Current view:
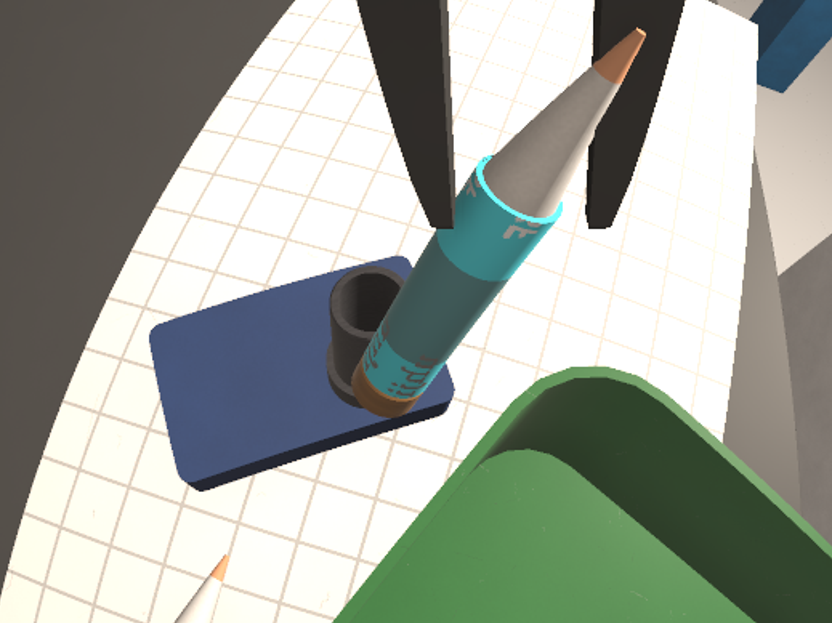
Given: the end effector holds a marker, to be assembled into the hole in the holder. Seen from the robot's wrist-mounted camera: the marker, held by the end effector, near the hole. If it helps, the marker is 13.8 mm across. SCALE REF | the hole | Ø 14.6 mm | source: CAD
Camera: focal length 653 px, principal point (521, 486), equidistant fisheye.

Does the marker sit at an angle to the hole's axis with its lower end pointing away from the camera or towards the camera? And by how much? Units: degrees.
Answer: towards, 14 degrees
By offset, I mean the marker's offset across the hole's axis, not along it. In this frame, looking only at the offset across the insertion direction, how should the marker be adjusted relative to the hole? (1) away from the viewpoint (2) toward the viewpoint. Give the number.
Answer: 1
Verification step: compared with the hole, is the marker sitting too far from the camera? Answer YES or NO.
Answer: NO
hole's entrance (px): (371, 301)
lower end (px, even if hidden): (382, 390)
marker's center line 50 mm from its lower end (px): (498, 218)
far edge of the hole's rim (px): (374, 272)
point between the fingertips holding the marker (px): (521, 220)
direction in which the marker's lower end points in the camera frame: [-0.49, 0.39, 0.78]
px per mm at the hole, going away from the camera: 4.1
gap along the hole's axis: 4.0 mm
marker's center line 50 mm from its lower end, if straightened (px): (398, 267)
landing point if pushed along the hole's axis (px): (381, 396)
